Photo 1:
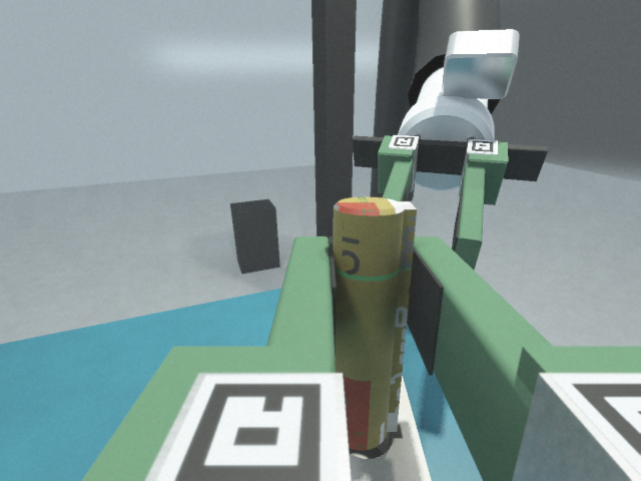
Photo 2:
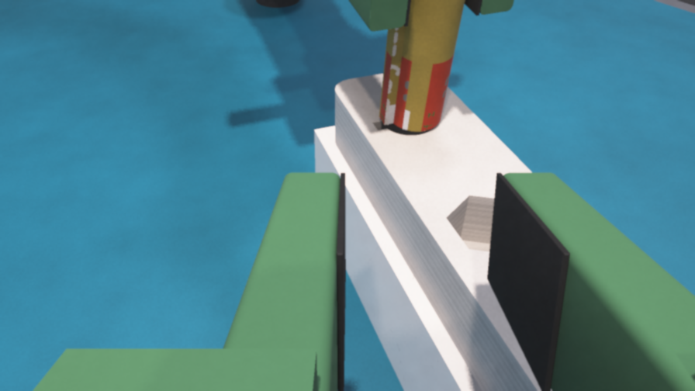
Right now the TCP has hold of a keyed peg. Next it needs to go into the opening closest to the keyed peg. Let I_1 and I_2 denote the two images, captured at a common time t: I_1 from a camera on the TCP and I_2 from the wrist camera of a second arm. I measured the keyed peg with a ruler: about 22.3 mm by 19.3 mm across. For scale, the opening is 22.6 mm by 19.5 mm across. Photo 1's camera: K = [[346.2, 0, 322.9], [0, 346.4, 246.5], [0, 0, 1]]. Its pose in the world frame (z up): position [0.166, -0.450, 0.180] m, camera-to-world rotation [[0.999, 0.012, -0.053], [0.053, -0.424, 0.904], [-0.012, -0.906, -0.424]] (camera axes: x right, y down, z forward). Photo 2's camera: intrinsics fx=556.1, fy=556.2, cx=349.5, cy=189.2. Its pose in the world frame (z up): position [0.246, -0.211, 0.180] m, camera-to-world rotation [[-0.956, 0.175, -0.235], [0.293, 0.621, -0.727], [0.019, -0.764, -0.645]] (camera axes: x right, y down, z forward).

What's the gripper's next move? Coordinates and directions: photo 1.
Tilt the keyed peg's tail end 6° nearer to the camera, pivoting on its tip. Move the keyed peg 0.0020 m to the right. Then push it straight in.
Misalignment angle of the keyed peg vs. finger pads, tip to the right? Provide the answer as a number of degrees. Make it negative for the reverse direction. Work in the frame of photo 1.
0
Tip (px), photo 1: (358, 428)
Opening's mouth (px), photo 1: (364, 431)
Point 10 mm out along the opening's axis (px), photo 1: (365, 411)
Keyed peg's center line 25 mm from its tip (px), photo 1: (361, 369)
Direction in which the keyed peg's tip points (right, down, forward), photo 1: [0.00, 0.94, 0.33]
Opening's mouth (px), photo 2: (408, 119)
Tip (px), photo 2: (413, 116)
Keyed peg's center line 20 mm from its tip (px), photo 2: (421, 69)
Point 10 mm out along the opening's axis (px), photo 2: (410, 95)
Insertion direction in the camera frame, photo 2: [-0.02, 0.76, 0.64]
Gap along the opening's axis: 0.0010 m
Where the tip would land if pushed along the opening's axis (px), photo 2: (413, 119)
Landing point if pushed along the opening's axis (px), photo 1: (358, 430)
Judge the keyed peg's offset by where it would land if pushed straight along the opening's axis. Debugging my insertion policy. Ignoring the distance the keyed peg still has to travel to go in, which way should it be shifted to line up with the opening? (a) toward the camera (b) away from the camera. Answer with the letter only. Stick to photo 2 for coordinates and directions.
a
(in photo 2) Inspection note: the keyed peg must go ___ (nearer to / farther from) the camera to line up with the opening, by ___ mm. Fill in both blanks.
Nearer to, 0.7 mm
